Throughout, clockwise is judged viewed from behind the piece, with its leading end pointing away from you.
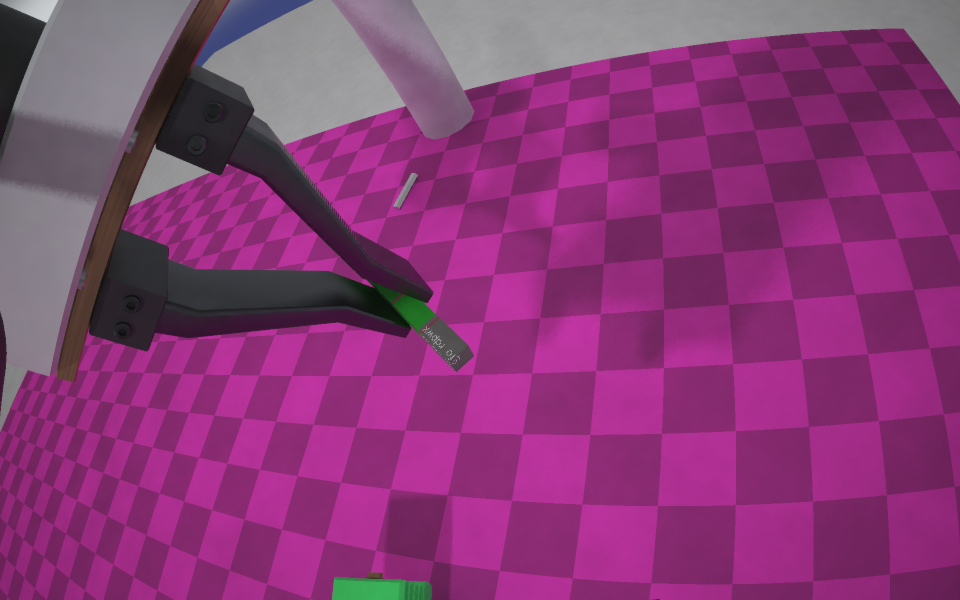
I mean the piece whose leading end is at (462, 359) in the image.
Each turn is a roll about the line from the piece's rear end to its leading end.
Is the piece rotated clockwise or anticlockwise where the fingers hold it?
Anticlockwise
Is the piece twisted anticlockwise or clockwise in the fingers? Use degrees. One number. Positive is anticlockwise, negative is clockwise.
28
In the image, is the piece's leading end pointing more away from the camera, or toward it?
Toward
